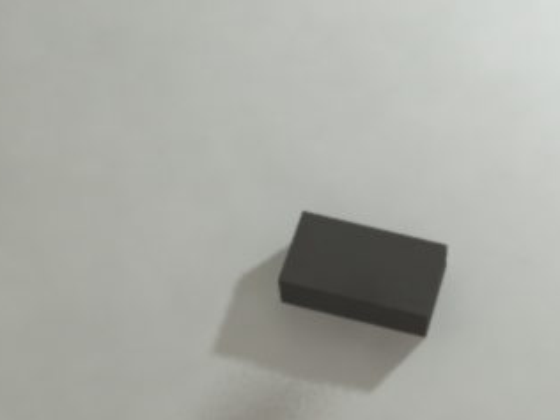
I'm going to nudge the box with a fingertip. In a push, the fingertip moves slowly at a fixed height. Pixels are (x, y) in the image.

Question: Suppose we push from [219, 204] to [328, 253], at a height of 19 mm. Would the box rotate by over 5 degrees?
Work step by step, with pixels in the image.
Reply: In the image, it goes mostly right.
The center of mass is at [363, 273]. Projected to the push's height, it's at [363, 268].
The push's line passes through the center of mass.
Pushing right, through the center of mass, slides it with almost no turn.
Answer: No
